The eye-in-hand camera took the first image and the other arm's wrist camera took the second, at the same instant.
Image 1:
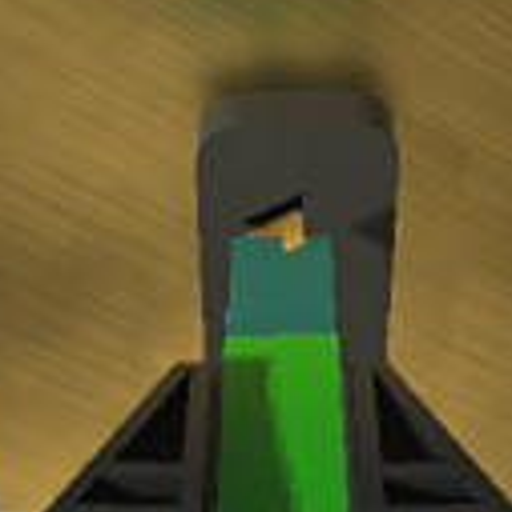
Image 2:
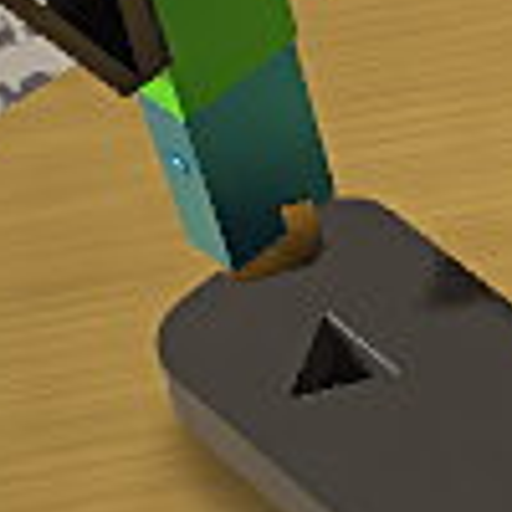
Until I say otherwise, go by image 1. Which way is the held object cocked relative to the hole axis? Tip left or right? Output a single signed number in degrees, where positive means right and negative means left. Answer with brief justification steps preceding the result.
Tip at (281, 230)
30 mm back along its center line: (281, 396)
If it were straight, that would be at (290, 409)
The difference has a component of 7.9 px left
At about 9.68 px/mm, that's 7.9 / 9.68 = 0.8 mm
Its tail end leans asin(0.8 / 30) = 2° that way, so its tip points right
Answer: 2
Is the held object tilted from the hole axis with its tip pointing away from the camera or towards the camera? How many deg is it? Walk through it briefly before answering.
If it were straight, the held object would be seen about 39° from end-on
It's seen about 35° from end-on
Its tail end leans 39 - 35 = 4° towards the camera, so its tip points away from the camera
Answer: away, 4 degrees
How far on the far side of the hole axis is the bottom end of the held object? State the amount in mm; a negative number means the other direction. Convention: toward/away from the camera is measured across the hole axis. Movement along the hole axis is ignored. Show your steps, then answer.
Image 1: tip at (281, 230), hole at (282, 221)
Image 2: tip at (275, 259), hole at (337, 360)
Let g be the gap along the axis, d the offset away from image 1's camera, and s the offset to the right in image 1
s ≈ -0.2 mm
In image 1 it looks 1.1 mm out along the axis: 0.62 g + 0.78 d = 1.1
In image 2 it looks 9.4 mm out along the axis: 0.62 g - 0.65 d + 0.45 s = 9.4
Solving: g = 9.2 mm, d = -5.9 mm
Answer: -5.9
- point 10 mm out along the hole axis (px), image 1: (285, 271)
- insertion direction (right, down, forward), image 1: [-0.03, -0.53, 0.85]
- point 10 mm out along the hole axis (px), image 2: (323, 287)
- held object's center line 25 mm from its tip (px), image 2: (211, 51)
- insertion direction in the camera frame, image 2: [0.03, 0.65, 0.76]
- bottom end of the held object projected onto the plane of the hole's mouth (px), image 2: (289, 326)
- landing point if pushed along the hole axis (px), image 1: (279, 185)
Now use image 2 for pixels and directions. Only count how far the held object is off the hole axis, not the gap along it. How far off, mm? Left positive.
3.4 mm
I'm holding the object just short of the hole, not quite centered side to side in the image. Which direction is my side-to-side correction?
Rightward.
